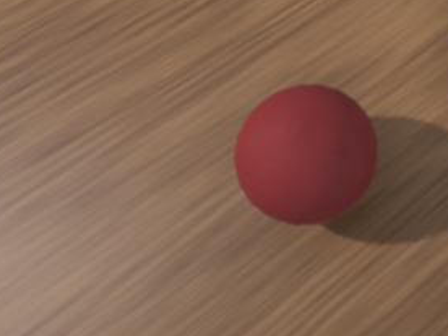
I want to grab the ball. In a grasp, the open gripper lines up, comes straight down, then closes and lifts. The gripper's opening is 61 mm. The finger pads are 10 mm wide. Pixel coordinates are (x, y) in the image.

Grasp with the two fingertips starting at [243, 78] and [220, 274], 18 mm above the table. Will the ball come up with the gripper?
No
